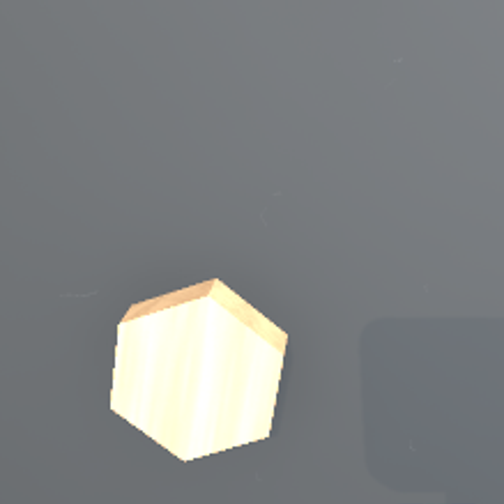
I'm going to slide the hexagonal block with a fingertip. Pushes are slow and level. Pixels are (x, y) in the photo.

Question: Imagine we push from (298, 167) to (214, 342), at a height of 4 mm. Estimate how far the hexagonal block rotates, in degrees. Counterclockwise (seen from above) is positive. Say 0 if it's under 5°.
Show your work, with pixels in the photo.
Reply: In the photo, it goes mostly down.
The center of mass is at (199, 371). Projected to the push's height, it's at (201, 366).
The push's line passes through the center of mass.
Pushing down, through the center of mass, slides it with almost no turn.
Answer: 0
